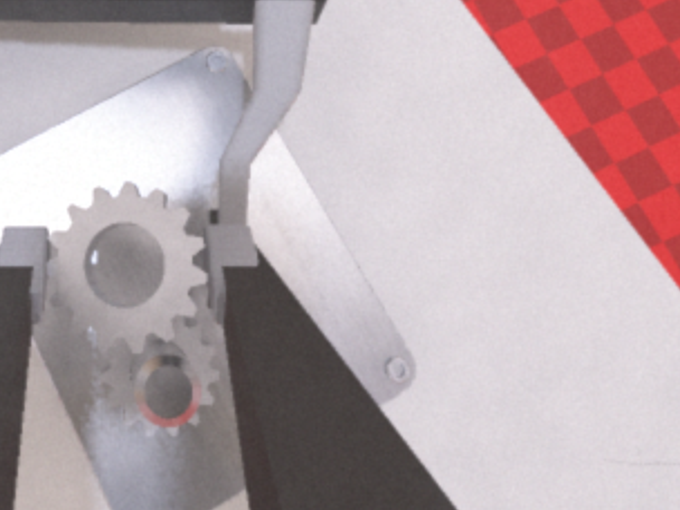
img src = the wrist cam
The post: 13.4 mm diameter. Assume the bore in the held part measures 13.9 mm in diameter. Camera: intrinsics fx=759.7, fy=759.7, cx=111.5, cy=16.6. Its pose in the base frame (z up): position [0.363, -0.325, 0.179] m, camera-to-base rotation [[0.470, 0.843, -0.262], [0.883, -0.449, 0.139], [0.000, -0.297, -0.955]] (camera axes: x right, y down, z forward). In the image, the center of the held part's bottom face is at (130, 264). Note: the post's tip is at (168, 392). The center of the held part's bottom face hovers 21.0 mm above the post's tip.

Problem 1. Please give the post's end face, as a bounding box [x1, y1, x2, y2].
[144, 365, 192, 418]
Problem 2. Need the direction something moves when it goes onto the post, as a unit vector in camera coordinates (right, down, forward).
[0.00, 0.30, 0.95]
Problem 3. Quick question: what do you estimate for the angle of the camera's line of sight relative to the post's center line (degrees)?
10°
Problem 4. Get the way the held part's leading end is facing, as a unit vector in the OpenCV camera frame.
[0.14, 0.30, 0.94]
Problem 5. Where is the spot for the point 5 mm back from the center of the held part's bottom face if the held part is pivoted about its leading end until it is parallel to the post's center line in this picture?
(130, 264)
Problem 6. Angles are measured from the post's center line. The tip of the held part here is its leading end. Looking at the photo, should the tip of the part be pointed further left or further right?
It should be pointed further left.
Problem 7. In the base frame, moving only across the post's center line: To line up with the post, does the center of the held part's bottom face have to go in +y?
no
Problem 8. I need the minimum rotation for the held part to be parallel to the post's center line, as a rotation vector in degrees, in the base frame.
[-7, 4, 0]
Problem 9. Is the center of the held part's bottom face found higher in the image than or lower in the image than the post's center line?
higher
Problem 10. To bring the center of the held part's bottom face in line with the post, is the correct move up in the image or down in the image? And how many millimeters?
down, 24 mm
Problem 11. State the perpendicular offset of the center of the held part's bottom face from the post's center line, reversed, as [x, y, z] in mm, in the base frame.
[25.2, -4.5, 0.0]
